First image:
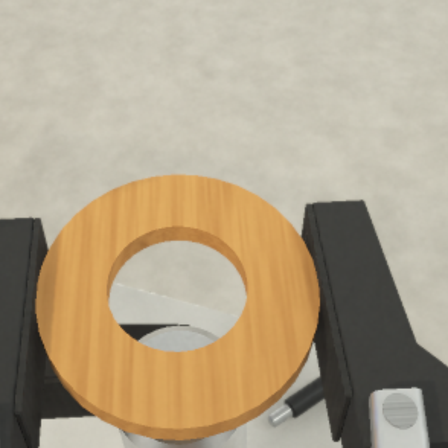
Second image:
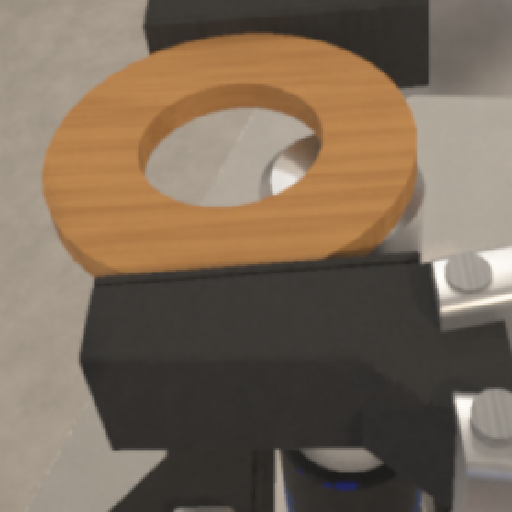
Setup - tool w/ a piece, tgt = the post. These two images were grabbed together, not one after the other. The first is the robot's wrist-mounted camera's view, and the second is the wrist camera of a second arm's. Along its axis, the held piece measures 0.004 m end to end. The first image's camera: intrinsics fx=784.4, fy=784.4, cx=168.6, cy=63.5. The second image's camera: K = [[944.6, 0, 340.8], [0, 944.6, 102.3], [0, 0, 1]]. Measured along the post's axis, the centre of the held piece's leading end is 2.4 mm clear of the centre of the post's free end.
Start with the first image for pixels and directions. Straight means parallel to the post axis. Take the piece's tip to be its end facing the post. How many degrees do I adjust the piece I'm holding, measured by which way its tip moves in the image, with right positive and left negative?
2°
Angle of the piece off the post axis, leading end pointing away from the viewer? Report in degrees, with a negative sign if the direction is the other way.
-1
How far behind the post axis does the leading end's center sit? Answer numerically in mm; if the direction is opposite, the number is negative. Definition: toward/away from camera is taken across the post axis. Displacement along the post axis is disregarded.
13
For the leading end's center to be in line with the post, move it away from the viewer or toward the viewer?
Toward
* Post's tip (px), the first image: (178, 384)
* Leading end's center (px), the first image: (177, 298)
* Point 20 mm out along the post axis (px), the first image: (170, 320)
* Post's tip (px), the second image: (341, 176)
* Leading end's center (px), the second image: (235, 165)
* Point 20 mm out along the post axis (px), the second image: (336, 49)
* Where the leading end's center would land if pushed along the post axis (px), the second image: (237, 179)
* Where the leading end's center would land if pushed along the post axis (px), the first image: (178, 306)
